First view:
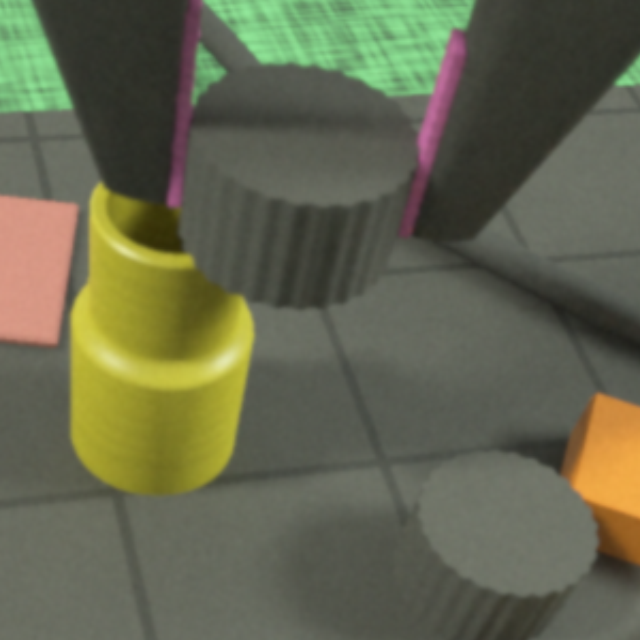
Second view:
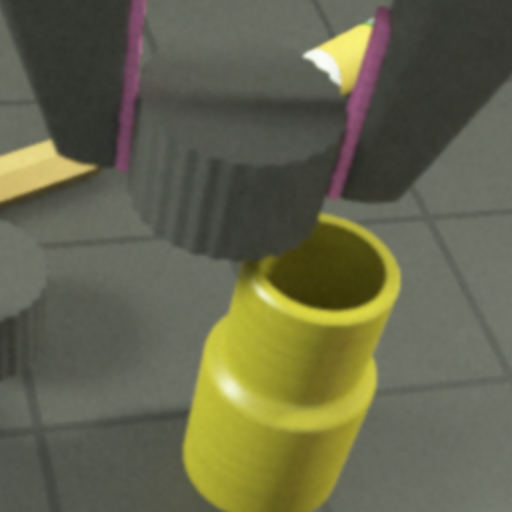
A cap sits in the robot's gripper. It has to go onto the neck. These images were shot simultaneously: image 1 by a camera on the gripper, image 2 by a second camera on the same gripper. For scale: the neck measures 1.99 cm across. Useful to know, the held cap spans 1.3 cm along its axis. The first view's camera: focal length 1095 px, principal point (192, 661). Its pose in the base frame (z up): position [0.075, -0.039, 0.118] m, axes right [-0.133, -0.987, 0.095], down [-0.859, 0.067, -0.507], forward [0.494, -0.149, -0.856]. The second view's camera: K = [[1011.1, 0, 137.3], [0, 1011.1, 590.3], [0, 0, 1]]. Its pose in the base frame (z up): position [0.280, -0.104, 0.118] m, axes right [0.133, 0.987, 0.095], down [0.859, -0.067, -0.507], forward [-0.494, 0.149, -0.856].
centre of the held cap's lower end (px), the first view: (285, 236)
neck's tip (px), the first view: (173, 208)
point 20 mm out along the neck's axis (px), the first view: (189, 43)
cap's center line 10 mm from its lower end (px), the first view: (301, 157)
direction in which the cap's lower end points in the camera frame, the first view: [-0.09, 0.51, 0.86]
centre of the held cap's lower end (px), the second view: (224, 194)
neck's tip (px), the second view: (322, 264)
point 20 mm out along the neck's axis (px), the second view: (369, 118)
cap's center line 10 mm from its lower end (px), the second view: (238, 121)
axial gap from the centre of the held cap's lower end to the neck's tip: 0.33 cm
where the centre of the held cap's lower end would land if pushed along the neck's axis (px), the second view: (219, 215)
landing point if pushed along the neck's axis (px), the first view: (280, 259)

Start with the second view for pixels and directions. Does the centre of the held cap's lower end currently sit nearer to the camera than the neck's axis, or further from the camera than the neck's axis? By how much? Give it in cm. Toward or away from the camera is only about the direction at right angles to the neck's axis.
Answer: further, 0.44 cm

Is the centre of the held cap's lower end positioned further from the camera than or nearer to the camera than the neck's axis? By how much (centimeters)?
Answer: further, 0.44 cm

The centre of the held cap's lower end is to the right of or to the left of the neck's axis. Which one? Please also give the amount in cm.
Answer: left, 1.40 cm

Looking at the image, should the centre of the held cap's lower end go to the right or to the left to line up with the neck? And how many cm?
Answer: right, 1.40 cm

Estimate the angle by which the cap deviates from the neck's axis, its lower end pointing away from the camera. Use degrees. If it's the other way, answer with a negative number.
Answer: 0

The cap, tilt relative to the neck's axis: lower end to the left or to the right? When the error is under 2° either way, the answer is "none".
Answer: none

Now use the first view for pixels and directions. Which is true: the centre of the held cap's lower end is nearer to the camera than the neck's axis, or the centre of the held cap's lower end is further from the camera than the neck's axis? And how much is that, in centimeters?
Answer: nearer, 0.61 cm

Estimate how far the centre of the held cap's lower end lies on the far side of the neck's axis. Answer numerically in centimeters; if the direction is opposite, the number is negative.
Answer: -0.61

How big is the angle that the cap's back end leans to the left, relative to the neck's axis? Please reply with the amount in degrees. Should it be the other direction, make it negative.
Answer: 0

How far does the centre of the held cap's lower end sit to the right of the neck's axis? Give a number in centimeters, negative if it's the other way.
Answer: 1.33

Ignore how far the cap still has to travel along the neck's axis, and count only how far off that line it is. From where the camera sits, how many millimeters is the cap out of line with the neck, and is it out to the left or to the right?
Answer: 13.3 mm, to the right
